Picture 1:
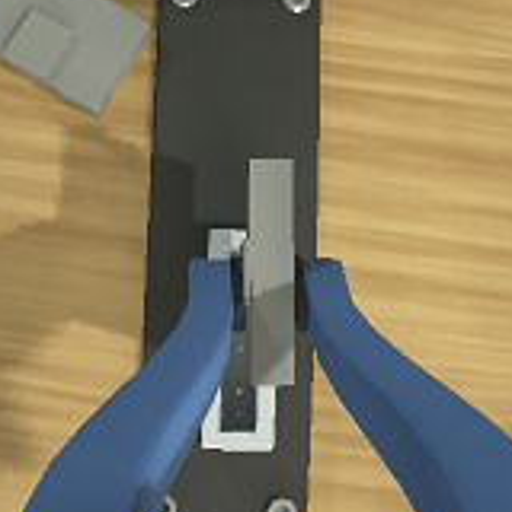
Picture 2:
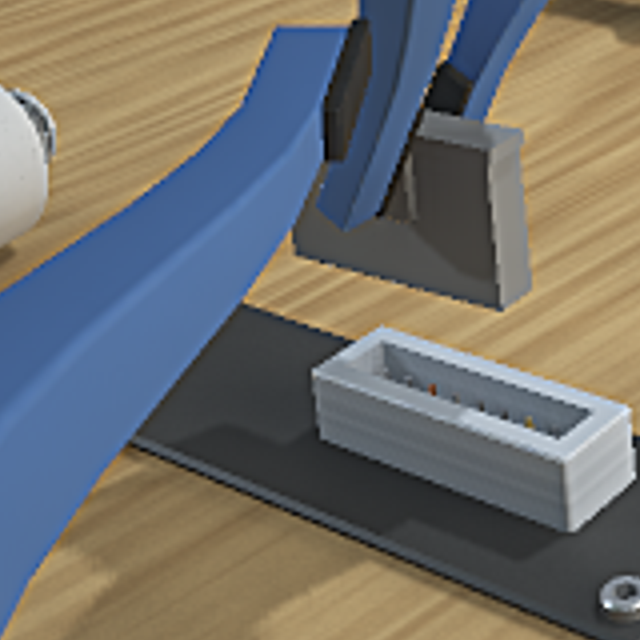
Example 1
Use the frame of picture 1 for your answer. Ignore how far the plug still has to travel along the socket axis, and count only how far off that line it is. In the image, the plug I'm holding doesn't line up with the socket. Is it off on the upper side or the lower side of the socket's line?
upper
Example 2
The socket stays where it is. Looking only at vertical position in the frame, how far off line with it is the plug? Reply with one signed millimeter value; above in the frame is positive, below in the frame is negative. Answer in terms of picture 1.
+12 mm
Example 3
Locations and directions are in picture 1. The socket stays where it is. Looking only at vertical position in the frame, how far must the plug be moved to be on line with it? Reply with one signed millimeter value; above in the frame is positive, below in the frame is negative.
-12 mm
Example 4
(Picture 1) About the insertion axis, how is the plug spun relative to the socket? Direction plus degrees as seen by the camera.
CCW 2°
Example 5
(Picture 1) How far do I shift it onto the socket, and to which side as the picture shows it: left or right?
4 mm to the left
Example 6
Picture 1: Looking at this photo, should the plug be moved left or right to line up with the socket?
It should be moved left.
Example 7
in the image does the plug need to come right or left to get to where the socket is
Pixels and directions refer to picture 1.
left
